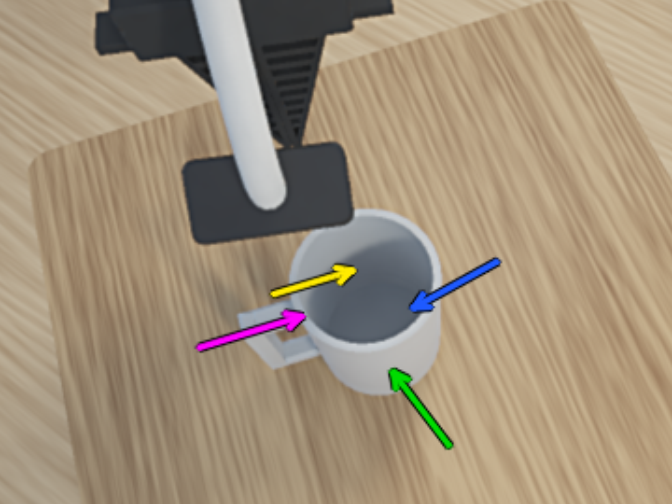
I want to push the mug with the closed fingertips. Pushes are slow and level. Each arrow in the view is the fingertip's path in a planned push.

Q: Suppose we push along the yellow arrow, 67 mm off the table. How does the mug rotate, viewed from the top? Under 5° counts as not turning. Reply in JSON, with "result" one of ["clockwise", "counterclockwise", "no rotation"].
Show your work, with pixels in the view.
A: The push goes from (273, 294) to (352, 270).
In the view, it goes mostly right.
The center of mass is at (363, 316). Projected to the push's height, it's at (359, 303).
The push's line passes above the center of mass.
Pushing right, above the center of mass, turns it clockwise.
Answer: {"result": "clockwise"}
